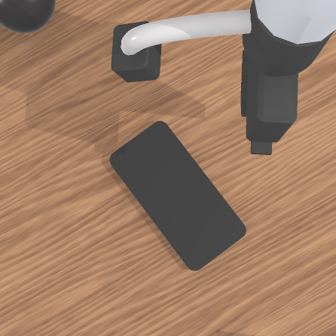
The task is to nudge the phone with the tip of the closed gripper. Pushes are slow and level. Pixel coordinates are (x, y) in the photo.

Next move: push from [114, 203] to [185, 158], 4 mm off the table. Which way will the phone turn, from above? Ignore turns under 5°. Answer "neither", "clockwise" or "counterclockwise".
clockwise
